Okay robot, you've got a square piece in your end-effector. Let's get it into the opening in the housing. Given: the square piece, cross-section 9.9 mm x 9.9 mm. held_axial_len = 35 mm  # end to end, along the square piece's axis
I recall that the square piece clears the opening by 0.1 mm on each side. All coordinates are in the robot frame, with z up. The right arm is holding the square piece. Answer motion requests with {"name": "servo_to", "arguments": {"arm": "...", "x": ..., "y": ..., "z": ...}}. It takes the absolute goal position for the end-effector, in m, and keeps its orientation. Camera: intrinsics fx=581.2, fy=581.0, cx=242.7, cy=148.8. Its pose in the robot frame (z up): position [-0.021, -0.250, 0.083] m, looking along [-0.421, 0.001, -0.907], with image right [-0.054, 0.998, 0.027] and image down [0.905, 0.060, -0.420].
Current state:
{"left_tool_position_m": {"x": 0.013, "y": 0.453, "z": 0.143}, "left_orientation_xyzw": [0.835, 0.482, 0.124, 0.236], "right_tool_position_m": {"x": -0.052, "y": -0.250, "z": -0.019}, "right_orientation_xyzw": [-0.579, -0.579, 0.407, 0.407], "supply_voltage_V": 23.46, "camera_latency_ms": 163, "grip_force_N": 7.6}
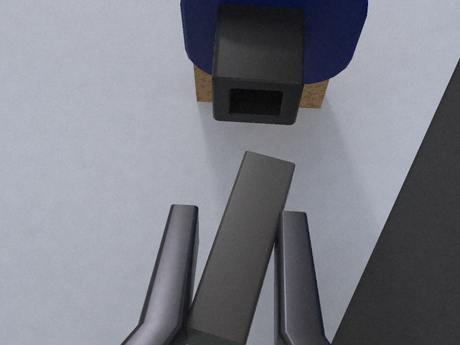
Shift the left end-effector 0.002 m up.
{"name": "servo_to", "arguments": {"arm": "left", "x": 0.013, "y": 0.453, "z": 0.145}}
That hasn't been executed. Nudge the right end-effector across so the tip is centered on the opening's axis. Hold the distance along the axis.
{"name": "servo_to", "arguments": {"arm": "right", "x": -0.052, "y": -0.253, "z": -0.015}}
